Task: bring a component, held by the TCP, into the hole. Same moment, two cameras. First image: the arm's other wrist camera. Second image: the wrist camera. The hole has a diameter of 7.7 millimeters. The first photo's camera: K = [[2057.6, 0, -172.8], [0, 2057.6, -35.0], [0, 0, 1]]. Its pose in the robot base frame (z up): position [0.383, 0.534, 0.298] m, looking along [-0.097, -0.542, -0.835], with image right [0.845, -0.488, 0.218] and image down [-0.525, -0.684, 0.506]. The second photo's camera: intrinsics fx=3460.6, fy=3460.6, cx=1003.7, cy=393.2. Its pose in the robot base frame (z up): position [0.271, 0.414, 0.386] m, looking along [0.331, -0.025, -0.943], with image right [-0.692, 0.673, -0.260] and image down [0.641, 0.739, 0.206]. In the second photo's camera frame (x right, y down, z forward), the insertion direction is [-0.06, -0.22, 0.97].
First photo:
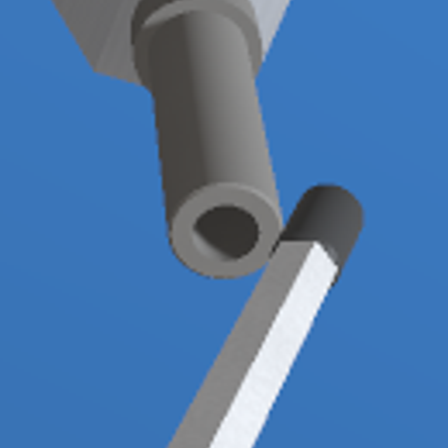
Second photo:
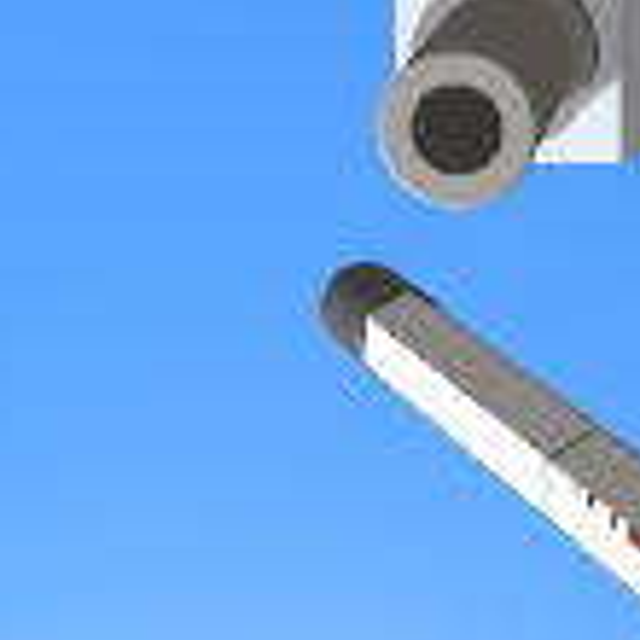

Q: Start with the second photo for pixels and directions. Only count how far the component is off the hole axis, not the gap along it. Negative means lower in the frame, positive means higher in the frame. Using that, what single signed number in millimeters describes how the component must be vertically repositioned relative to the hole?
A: +12 mm

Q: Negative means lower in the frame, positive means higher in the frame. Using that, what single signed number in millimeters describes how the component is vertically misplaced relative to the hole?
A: -12 mm

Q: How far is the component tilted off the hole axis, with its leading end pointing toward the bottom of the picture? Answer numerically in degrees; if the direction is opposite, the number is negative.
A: 0

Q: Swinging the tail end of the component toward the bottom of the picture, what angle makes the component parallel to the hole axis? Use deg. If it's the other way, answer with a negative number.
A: 0

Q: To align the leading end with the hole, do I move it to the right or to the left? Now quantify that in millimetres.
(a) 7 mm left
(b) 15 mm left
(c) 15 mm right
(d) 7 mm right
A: d

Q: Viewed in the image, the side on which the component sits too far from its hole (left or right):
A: Left

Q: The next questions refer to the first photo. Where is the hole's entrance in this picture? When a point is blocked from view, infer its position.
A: [225, 233]

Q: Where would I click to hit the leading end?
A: [332, 210]

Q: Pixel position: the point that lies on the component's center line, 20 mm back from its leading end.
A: [289, 293]

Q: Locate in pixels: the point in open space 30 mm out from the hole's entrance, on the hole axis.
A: [250, 395]

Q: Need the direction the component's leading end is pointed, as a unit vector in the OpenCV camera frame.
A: [0.42, -0.31, 0.85]

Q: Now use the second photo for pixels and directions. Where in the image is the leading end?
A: [362, 303]

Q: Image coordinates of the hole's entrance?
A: [457, 129]

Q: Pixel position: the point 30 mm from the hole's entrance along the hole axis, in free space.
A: [417, 190]

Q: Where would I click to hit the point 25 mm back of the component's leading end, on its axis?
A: [444, 367]

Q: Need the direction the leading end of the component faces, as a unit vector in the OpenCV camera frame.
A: [-0.41, -0.21, 0.89]

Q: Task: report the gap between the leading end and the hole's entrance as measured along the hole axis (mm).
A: 10

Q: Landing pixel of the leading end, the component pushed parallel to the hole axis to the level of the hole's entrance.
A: [378, 278]

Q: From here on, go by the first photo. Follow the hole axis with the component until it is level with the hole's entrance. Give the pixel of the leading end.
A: [320, 160]

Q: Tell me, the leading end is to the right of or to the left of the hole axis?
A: right

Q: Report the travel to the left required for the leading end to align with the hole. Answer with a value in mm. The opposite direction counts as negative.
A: 12
